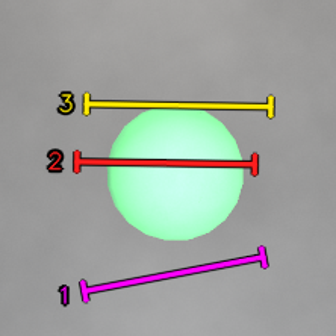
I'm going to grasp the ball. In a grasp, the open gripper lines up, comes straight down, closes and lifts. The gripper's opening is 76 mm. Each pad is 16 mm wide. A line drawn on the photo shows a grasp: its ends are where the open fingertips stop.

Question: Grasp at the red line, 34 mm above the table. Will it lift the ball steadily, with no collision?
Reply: Yes.
